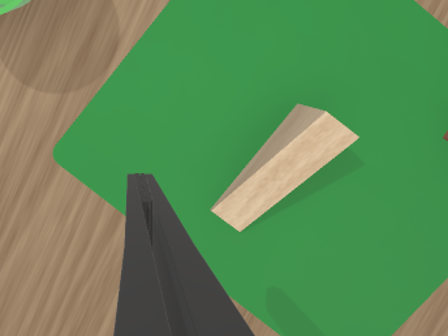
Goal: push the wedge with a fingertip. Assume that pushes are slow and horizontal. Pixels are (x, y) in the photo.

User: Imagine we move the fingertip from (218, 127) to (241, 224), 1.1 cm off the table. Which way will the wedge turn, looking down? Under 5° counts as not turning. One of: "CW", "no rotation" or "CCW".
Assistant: CCW
